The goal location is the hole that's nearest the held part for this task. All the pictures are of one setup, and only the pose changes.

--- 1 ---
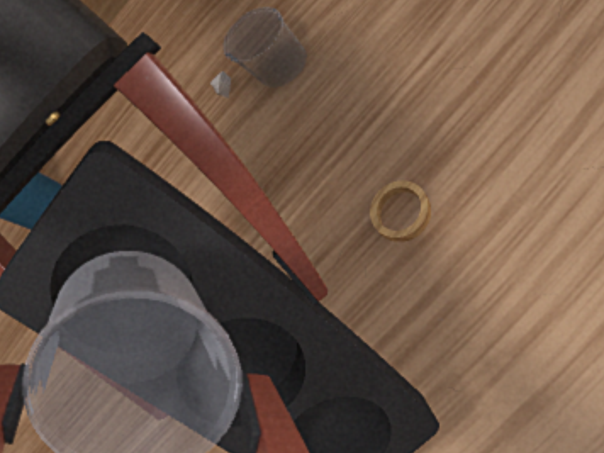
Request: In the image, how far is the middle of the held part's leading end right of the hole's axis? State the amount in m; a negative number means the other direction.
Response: +0.003
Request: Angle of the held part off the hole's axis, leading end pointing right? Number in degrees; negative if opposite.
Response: -3

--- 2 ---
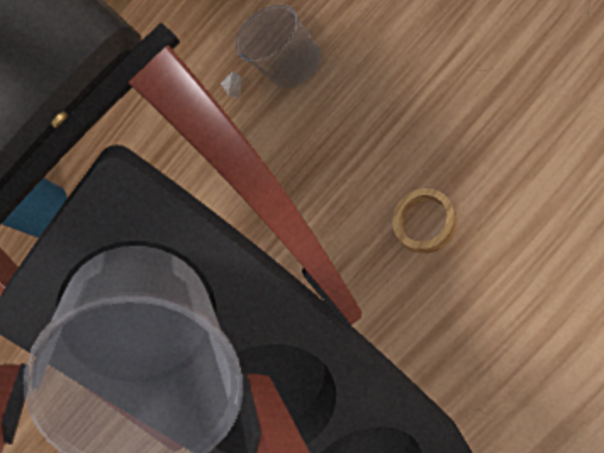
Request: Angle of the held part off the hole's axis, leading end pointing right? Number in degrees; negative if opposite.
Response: 0
